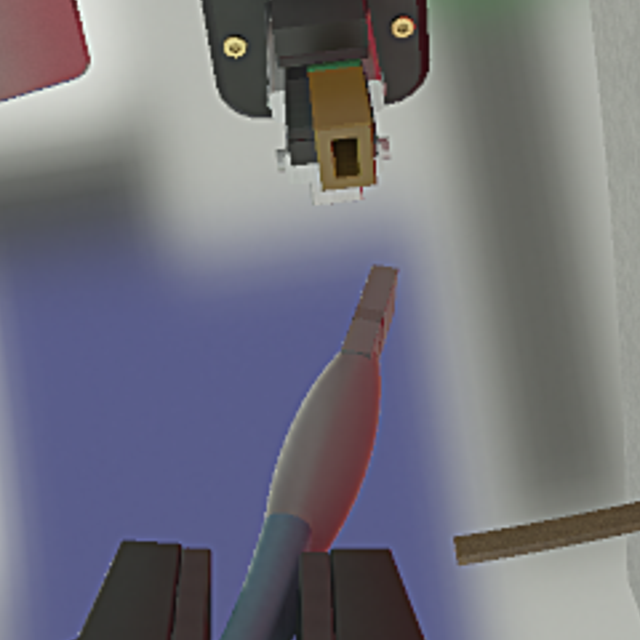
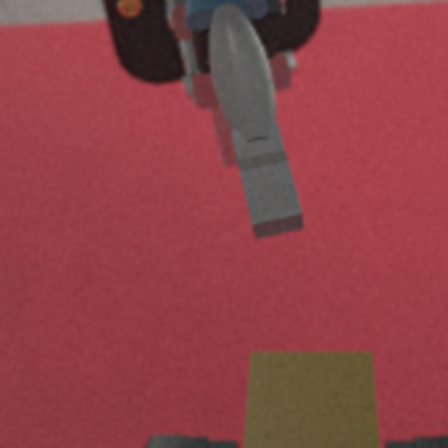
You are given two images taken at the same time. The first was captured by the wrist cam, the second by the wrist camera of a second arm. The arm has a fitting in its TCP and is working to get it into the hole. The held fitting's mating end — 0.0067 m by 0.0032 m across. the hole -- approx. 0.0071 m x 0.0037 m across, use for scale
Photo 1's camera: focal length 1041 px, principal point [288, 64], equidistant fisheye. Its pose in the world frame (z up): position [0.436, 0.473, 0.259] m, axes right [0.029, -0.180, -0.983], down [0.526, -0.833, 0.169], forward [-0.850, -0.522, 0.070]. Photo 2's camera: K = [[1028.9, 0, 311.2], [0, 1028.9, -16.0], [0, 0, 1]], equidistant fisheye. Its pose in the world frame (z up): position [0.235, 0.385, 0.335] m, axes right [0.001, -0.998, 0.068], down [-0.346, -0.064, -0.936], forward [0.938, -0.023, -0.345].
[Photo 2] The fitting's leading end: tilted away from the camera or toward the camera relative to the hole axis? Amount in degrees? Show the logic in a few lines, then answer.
Leading end at [278, 226]
30 mm back along its center line: [242, 77]
If it were straight, that would be at [284, 120]
The difference has a component of 46.8 px toward the camera
At about 5.89 px/mm, that's 46.8 / 5.89 = 7.9 mm
Its rear end leans asin(7.9 / 30) = 15° that way, so its leading end points away from the camera
So: away, 15 degrees

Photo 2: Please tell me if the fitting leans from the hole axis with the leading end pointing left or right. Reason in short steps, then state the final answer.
Leading end at [278, 226]
30 mm back along its center line: [242, 77]
If it were straight, that would be at [284, 120]
The difference has a component of 42.3 px left
At about 6.57 px/mm, that's 42.3 / 6.57 = 6.4 mm
Its rear end leans asin(6.4 / 30) = 12° that way, so its leading end points right
So: right

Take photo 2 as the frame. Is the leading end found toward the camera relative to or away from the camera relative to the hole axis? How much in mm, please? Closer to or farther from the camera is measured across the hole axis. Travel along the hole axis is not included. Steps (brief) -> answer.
Photo 2: leading end at [278, 226], hole at [311, 380]
Photo 1: leading end at [383, 288], hole at [346, 158]
Let g be the gap along the axis, d the offset away from photo 2's camera, and s the offset to the right in photo 2
s ≈ -4.2 mm
In photo 2 it looks 19.9 mm out along the axis: 0.67 g - 0.75 d - 0.02 s = 19.9
In photo 1 it looks 2.3 mm across the axis (right is positive): 1.0 d = 2.3
Solving: g = 32.2 mm, d = 2.3 mm
So: away, 2.3 mm

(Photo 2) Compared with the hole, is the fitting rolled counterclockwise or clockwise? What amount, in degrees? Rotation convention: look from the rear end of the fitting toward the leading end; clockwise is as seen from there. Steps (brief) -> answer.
Across its leading end, its midline runs from [253, 232] to [304, 221]
Matched to the hole, that would run from [253, 230] to [304, 223]
So it's rolled about 7° clockwise
So: clockwise, 7 degrees

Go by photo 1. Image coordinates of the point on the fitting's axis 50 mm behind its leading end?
[273, 600]

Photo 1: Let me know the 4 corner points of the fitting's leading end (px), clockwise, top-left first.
[372, 263], [398, 267], [394, 312], [368, 308]

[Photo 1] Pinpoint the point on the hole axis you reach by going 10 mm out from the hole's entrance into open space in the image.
[352, 201]

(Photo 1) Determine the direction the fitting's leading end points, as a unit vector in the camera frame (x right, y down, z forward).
[0.26, -0.35, 0.90]

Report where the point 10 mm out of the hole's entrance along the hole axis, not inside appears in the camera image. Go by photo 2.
[311, 320]

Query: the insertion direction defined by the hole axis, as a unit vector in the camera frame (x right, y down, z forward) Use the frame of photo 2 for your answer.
[0.00, 0.34, -0.94]

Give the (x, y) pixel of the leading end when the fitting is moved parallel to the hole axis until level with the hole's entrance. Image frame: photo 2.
[270, 396]

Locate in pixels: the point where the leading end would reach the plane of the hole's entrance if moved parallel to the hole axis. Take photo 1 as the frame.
[359, 134]

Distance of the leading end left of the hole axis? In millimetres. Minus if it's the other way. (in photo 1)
-2.4
